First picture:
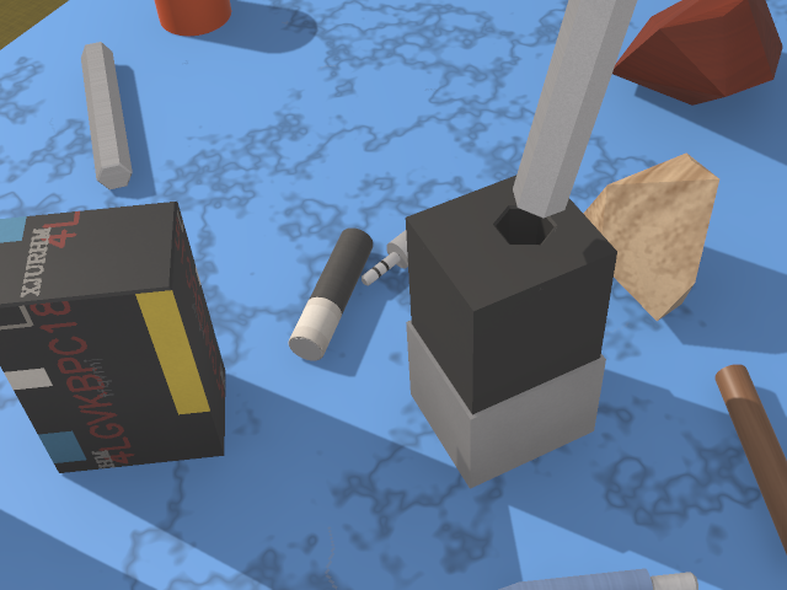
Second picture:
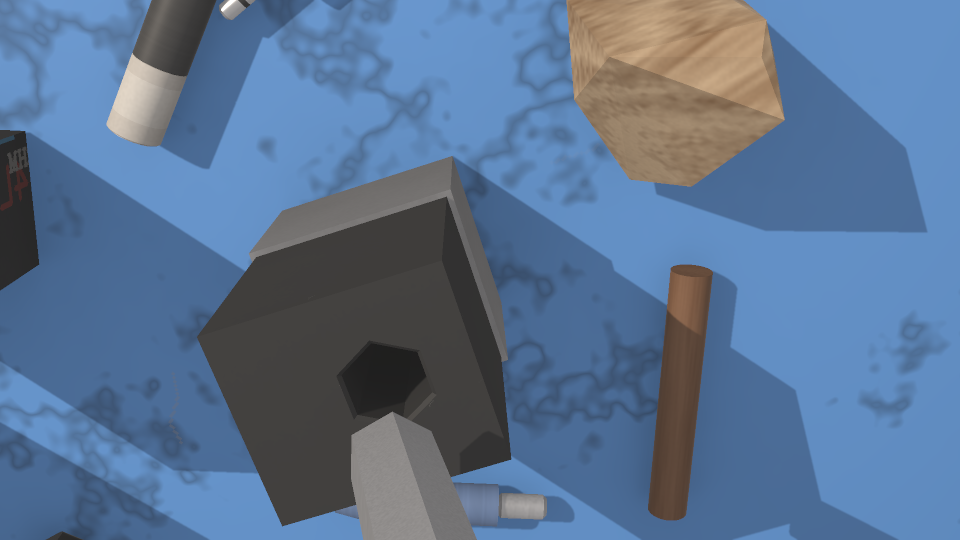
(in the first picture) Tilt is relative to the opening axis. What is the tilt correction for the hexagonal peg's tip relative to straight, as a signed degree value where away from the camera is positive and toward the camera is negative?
+6°

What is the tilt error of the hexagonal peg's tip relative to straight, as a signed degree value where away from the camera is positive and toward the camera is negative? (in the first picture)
-6°

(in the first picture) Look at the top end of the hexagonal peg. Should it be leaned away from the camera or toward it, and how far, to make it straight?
Toward the camera, 6 degrees

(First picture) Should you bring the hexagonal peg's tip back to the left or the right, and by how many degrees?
The right, 11°

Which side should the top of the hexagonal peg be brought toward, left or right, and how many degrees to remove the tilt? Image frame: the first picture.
Left, 11°

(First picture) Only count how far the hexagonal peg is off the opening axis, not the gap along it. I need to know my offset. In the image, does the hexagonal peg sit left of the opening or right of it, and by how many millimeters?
Right of it, 2 mm

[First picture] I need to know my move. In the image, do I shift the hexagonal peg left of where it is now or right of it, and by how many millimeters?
Left of it, 2 mm

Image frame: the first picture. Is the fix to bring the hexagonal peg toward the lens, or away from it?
Away from the lens, 4 mm.

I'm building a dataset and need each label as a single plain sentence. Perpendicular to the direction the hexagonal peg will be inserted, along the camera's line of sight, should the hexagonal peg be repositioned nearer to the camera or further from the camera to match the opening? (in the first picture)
It should be repositioned further from the camera.

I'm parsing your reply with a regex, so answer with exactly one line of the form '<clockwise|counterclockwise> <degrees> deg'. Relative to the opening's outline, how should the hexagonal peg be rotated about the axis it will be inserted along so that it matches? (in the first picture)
counterclockwise 21 deg

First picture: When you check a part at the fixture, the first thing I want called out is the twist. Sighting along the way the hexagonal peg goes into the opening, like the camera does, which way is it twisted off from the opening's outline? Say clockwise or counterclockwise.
clockwise
